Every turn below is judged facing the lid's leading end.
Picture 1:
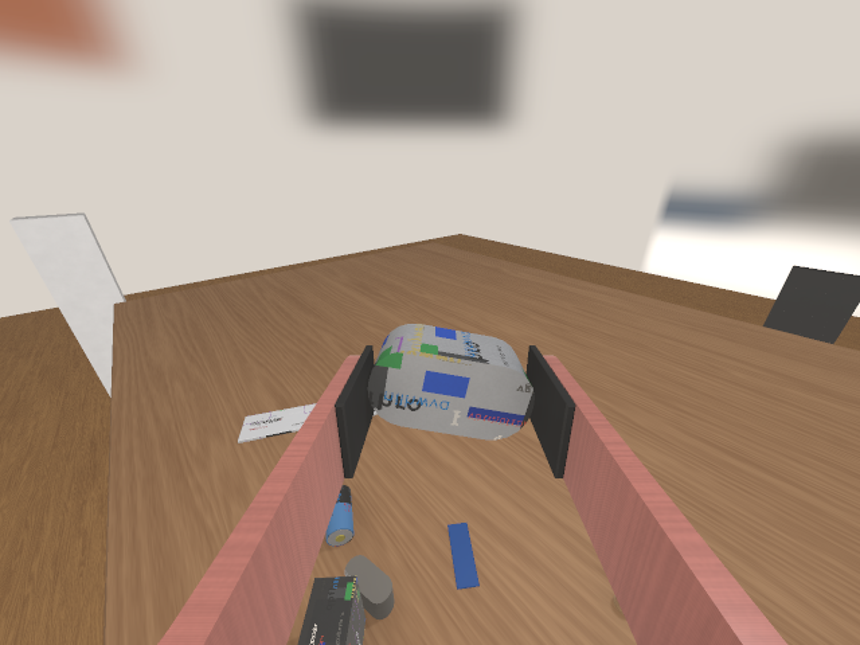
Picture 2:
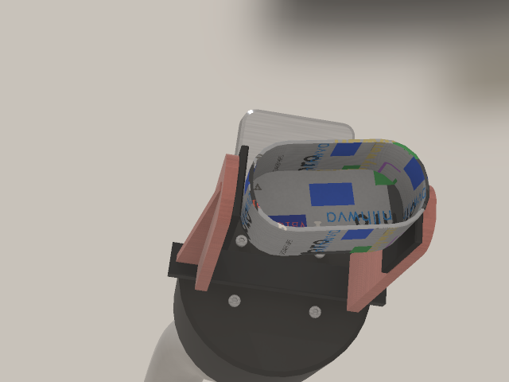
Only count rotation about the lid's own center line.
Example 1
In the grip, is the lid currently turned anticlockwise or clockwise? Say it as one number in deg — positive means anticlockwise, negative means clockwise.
+11
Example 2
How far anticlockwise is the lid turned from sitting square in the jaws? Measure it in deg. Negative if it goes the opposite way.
+11
